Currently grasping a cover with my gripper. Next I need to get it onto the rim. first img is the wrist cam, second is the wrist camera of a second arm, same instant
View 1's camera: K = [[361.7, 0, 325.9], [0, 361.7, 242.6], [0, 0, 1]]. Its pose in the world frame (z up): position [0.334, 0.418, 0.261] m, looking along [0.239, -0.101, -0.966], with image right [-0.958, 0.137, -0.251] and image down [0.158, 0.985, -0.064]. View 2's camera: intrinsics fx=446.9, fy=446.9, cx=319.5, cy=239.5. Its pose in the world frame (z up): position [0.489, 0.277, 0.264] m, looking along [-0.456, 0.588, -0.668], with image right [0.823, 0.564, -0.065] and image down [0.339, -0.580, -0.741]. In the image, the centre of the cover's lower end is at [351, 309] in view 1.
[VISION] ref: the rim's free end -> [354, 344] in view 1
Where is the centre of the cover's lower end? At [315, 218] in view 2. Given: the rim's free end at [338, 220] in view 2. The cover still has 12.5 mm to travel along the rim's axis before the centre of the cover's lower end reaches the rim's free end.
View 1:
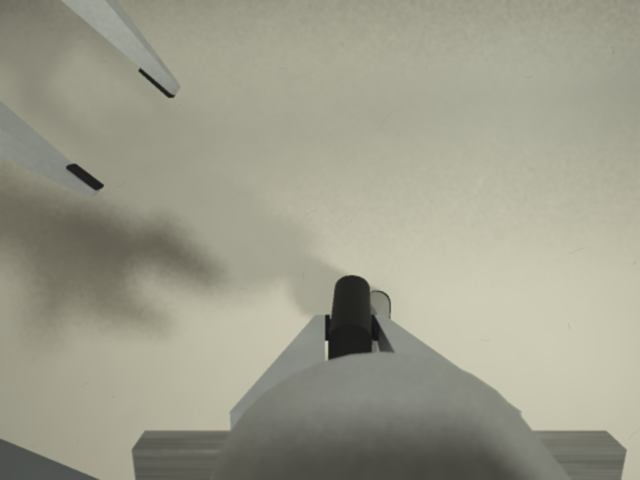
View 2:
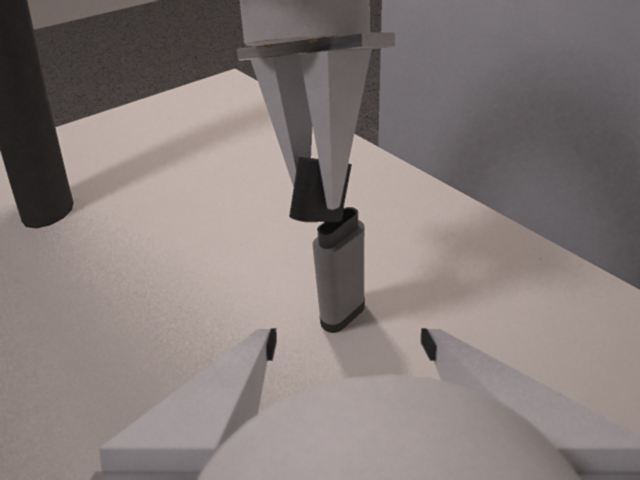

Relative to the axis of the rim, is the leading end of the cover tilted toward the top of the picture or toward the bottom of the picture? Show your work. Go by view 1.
Leading end at [351, 309]
20 mm back along its center line: [350, 340]
If it were straight, that would be at [341, 315]
The difference has a component of 25.4 px toward the bottom of the picture
At about 2.63 px/mm, that's 25.4 / 2.63 = 9.7 mm
Its back end leans asin(9.7 / 20) = 29° that way, so its leading end points toward the top of the picture
Answer: up
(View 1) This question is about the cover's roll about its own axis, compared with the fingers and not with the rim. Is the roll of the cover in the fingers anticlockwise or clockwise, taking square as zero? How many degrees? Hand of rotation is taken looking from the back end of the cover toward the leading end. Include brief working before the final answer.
Across its leading end, its midline runs from [334, 309] to [368, 310]
Square in the fingers, that would run from [334, 309] to [368, 310]
So it's rolled about 0°
Answer: 0°
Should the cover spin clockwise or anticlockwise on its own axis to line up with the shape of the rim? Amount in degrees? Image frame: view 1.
3° anticlockwise
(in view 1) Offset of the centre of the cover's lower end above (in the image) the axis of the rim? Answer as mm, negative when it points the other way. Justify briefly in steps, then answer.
Leading end at [351, 309], rim at [354, 344]
Gap along the axis ≈ 12.5 mm
Pushed straight on, it lands at [356, 306]
Its miss has a component of 37.9 px toward the top of the picture
Scale that way ≈ 2.16 px/mm
Offset = 37.9 / 2.16 = 17.5 mm
Answer: 17.5
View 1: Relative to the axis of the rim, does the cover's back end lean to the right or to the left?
right
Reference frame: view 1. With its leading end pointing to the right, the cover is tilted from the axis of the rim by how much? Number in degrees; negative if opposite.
-8
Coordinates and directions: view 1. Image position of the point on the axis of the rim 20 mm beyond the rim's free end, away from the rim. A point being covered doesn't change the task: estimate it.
[346, 354]
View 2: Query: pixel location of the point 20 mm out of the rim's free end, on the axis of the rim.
[336, 193]
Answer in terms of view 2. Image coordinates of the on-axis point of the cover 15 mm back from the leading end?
[320, 192]
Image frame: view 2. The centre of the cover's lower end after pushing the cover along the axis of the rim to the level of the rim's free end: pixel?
[317, 234]
